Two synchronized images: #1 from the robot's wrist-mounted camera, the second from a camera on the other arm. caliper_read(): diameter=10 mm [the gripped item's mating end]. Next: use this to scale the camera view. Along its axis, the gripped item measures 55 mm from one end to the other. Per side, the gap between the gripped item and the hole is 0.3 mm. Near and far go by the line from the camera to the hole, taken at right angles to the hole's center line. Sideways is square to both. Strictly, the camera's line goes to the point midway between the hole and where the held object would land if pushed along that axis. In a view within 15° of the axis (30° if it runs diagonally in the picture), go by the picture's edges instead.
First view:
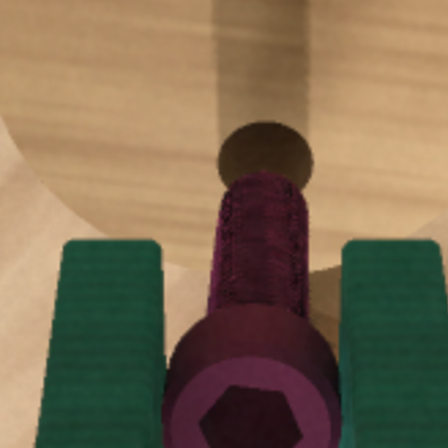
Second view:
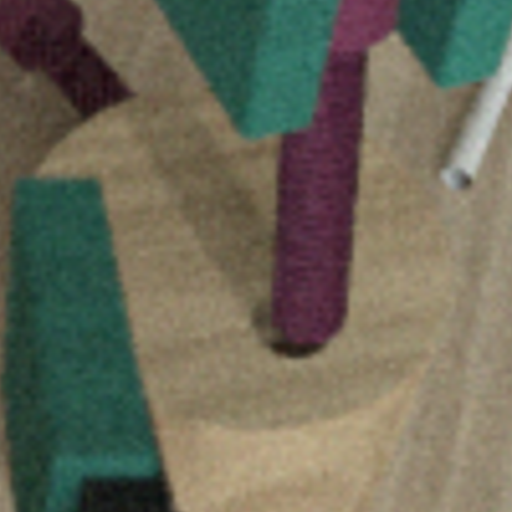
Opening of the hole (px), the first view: (265, 163)
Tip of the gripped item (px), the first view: (263, 212)
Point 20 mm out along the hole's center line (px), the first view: (266, 262)
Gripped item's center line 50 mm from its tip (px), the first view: (252, 407)
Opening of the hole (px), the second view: (291, 324)
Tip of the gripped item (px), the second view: (308, 318)
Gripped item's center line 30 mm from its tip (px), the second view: (320, 125)
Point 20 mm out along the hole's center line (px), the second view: (319, 225)
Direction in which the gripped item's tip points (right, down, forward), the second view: [0.10, 0.74, 0.67]
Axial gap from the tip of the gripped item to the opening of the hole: 5.3 mm
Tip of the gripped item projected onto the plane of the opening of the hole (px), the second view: (300, 343)
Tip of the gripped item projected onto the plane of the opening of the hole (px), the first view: (263, 187)
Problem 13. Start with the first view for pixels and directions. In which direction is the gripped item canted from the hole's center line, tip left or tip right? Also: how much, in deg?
Right, 1.3°
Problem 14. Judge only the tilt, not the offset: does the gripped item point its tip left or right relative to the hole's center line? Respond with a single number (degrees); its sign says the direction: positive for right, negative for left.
+1.3
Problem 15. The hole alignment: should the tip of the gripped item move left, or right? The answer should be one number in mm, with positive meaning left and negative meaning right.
-0.2
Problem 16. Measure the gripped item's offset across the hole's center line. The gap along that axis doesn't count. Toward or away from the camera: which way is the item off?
Away from the camera
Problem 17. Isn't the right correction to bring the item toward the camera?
Yes
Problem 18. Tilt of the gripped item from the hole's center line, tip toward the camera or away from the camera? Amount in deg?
Away, 12.0°
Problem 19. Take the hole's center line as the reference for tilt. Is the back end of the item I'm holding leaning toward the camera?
Yes.
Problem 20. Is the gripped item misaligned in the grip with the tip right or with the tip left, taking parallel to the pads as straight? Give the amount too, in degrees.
Right, 1.5°
